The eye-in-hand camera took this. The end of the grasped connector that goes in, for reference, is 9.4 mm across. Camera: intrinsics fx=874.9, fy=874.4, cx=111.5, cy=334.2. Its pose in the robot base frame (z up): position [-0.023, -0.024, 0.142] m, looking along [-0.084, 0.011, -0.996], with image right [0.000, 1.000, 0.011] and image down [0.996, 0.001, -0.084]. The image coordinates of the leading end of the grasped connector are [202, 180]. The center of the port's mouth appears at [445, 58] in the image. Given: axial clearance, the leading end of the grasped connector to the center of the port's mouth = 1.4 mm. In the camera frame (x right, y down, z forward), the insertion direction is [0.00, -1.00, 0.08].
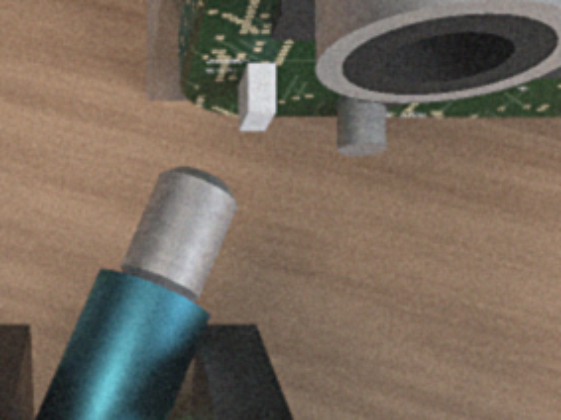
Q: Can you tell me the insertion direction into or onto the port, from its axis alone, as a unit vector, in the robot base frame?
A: [-1.00, 0.00, 0.00]

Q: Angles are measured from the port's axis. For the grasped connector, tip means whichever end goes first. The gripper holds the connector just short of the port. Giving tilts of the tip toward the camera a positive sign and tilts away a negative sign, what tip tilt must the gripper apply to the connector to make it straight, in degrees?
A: +5.9°

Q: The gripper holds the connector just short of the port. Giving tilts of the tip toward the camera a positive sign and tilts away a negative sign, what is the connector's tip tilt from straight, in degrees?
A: -5.9°

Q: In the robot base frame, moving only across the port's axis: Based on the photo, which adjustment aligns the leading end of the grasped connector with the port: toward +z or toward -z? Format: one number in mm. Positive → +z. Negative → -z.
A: 30.8

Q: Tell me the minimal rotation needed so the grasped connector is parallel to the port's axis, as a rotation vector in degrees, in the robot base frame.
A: [0, 0, 23]

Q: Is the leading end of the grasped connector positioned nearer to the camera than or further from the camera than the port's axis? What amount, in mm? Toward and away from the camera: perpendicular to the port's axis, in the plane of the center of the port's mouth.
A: 26.5 mm further

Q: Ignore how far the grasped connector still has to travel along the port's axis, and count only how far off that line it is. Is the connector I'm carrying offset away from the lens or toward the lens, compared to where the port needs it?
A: It's offset away from the lens.

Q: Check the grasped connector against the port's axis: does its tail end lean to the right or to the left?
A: left

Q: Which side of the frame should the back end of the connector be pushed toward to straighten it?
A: Right

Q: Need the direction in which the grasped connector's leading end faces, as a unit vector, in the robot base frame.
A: [-0.92, 0.39, -0.01]

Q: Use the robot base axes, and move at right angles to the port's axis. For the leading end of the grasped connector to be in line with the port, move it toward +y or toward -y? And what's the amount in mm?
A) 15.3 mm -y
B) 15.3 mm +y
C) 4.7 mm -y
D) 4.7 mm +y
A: B

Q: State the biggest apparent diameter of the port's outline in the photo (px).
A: 136

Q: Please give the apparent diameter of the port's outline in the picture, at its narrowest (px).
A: 47

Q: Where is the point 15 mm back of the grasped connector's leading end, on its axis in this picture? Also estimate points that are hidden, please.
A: [150, 302]

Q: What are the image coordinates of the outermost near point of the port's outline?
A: [456, 32]

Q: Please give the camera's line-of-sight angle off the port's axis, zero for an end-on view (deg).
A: 69.1

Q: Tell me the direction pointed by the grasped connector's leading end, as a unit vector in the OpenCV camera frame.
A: [0.39, -0.92, 0.09]

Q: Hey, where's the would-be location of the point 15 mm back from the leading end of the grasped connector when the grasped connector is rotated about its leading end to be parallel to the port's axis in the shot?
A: [203, 313]

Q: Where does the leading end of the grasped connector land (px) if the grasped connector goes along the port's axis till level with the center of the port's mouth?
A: [202, 167]

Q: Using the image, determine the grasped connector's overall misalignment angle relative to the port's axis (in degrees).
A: 23.0
